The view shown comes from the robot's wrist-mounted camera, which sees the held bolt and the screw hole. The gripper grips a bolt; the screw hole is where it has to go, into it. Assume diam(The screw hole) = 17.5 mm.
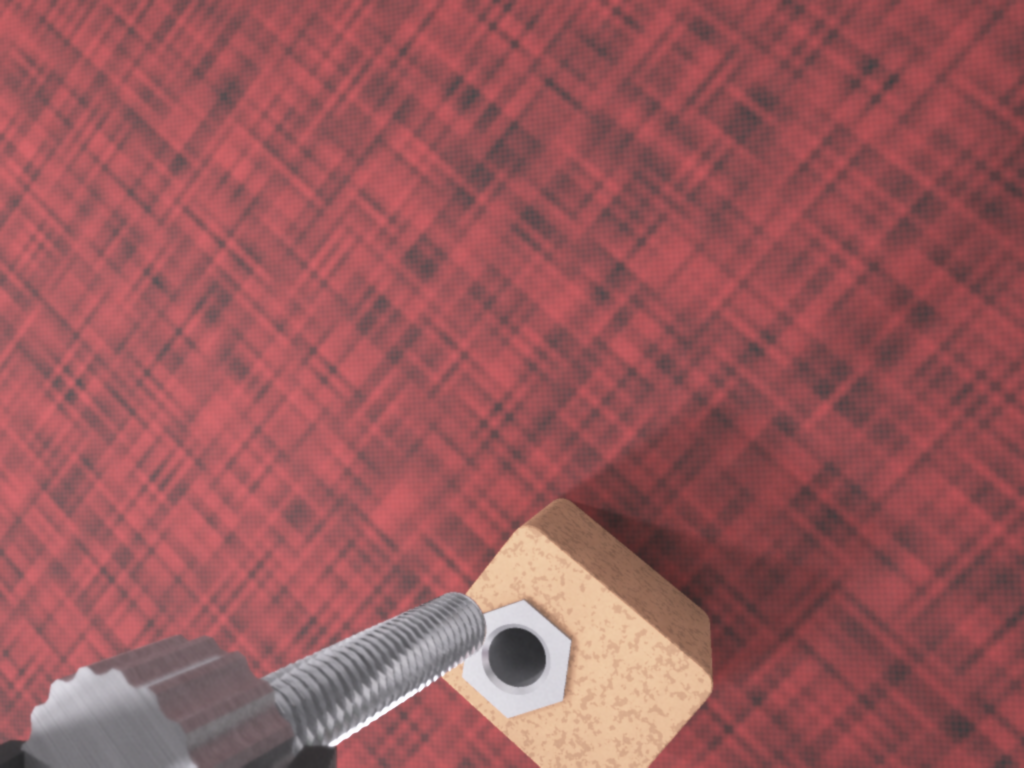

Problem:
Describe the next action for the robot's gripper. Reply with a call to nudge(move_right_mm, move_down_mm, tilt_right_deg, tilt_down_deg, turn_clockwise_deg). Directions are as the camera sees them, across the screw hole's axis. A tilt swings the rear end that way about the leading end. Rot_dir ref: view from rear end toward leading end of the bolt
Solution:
nudge(3.0, 23.6, 13, 0, 0)
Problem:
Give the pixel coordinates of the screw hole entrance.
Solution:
x=515, y=659
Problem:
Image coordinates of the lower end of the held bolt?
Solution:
x=458, y=624
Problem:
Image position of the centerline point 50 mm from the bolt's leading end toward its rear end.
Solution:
x=318, y=701
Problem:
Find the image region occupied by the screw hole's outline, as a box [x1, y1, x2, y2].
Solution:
[486, 629, 545, 689]
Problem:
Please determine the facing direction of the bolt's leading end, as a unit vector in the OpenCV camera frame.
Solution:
[0.44, 0.00, 0.90]
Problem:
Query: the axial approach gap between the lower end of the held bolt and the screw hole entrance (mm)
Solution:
46.4 mm
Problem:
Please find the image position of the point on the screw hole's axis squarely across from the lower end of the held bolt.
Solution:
x=470, y=726
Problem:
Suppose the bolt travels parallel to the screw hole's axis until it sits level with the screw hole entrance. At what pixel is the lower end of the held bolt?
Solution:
x=505, y=577
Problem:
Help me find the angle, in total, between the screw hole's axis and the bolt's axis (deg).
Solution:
12.7°
